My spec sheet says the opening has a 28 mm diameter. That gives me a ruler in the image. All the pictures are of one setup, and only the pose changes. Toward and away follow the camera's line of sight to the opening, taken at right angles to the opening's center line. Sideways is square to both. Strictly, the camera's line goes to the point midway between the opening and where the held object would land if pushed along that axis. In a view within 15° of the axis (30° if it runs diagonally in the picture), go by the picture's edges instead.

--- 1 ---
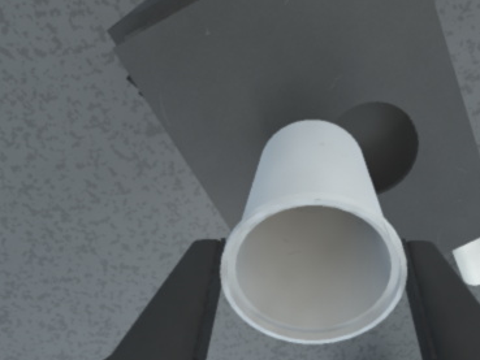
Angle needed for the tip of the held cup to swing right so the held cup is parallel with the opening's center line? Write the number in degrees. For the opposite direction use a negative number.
-10
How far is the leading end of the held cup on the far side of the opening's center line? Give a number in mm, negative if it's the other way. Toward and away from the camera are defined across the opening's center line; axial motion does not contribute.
-12
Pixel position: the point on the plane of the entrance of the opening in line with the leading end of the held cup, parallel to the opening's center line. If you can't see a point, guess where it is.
(302, 145)

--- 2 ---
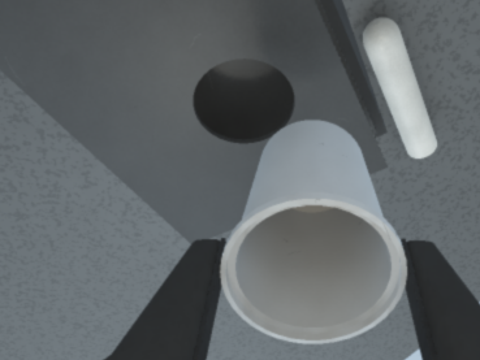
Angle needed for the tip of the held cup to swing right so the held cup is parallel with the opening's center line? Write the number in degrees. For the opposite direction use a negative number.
-6
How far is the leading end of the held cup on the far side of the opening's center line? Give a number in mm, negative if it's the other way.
+2
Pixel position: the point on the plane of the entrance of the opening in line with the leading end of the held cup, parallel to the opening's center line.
(298, 101)

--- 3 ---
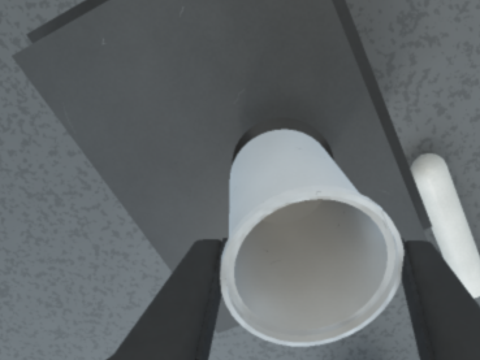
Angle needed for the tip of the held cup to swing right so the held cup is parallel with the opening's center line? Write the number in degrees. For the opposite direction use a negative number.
+9
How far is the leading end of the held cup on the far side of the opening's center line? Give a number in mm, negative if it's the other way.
-3
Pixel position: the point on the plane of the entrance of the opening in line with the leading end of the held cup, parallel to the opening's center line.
(283, 158)

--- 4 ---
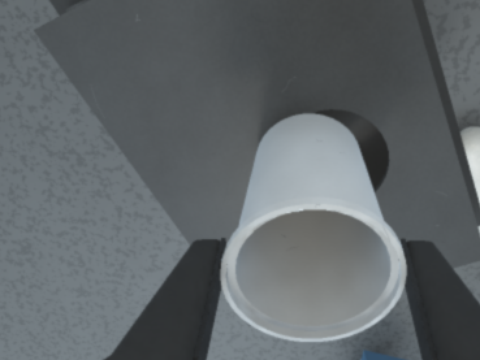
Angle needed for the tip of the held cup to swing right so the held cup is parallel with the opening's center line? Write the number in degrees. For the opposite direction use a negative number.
+3
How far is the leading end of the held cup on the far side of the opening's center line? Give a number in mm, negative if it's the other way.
0
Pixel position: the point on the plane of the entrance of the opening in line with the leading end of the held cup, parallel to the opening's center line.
(308, 161)

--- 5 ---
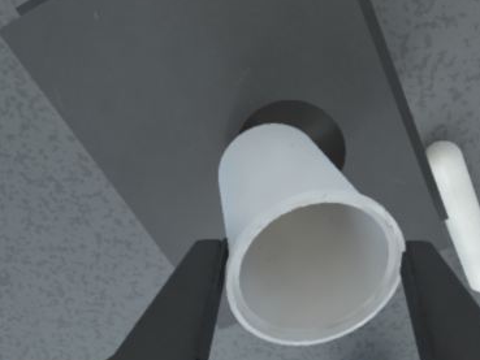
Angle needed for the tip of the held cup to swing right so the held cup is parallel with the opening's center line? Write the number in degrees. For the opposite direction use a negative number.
+15
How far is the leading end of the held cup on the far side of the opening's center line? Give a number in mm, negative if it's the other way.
+3
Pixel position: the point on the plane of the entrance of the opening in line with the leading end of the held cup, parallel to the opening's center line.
(272, 162)

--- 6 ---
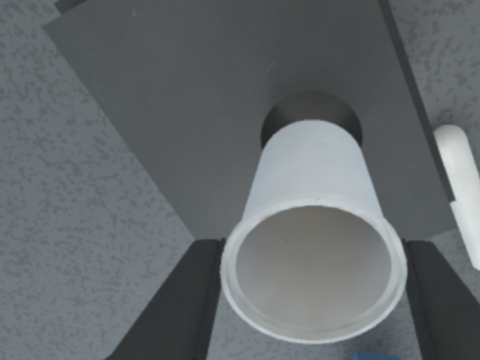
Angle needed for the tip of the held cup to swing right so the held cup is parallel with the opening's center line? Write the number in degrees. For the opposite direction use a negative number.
0
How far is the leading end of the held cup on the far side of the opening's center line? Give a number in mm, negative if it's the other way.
0
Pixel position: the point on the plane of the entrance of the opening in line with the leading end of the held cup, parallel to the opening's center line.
(311, 140)

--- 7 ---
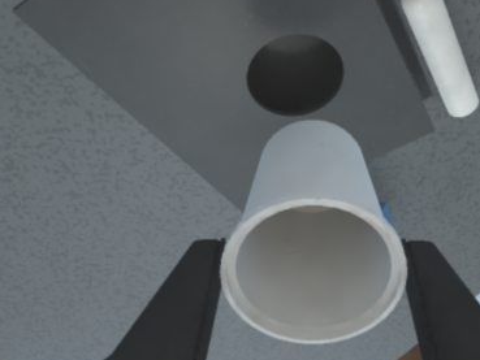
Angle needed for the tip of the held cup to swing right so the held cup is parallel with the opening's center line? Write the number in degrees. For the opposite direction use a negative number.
-4
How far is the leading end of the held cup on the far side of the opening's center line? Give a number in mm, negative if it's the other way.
0
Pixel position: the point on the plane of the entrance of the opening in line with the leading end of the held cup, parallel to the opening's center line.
(295, 78)

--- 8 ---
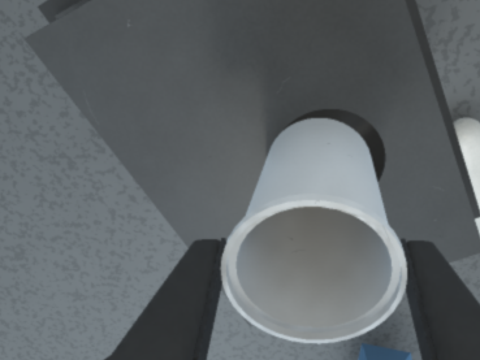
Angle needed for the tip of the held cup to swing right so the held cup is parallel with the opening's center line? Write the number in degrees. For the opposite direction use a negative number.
-2
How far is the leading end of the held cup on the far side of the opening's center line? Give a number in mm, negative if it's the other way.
+1
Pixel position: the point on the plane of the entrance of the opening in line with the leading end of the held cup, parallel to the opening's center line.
(319, 165)
